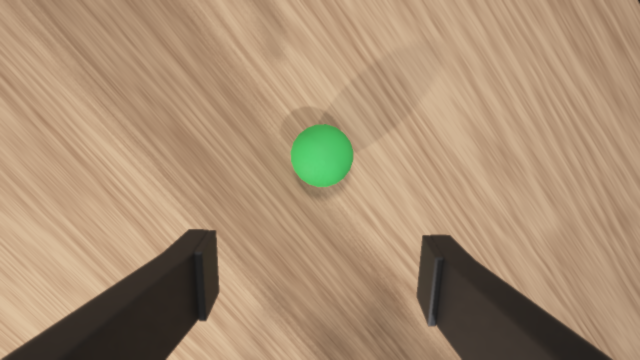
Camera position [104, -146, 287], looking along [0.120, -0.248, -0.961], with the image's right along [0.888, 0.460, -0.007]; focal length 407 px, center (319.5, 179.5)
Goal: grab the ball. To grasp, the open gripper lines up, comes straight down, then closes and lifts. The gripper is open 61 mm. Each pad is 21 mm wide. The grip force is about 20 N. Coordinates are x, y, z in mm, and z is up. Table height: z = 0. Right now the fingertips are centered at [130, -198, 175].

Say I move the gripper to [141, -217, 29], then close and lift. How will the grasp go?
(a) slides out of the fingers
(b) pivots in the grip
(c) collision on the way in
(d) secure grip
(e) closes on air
a
